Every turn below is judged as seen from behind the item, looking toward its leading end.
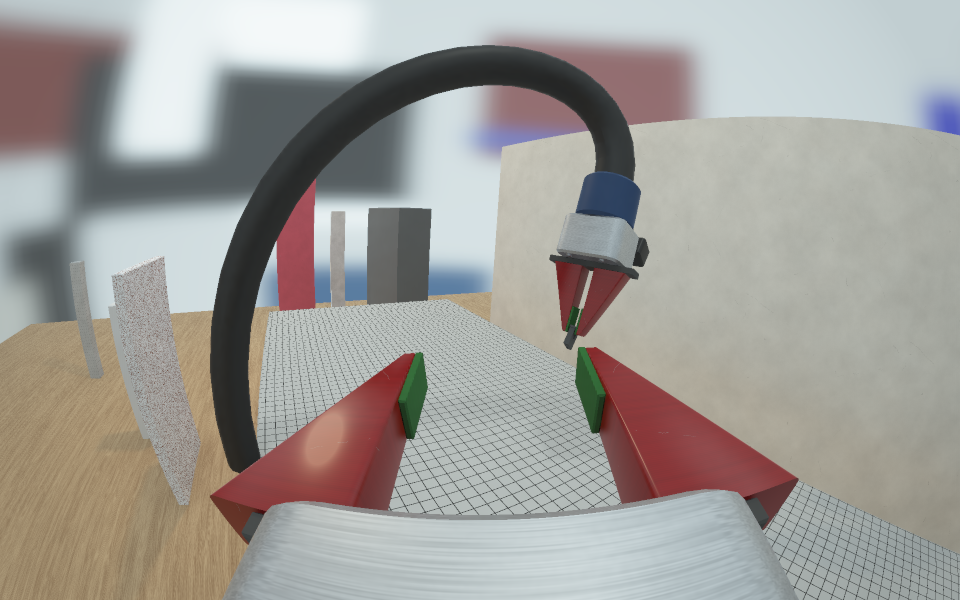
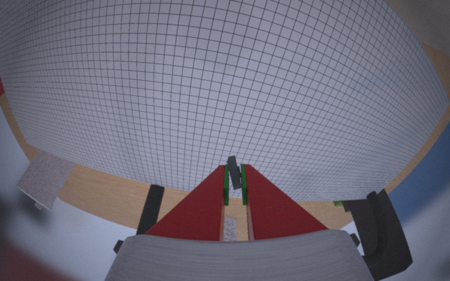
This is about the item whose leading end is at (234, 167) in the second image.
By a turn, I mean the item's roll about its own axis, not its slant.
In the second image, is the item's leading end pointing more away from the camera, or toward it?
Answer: Away

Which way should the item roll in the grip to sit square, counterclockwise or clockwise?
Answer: Clockwise
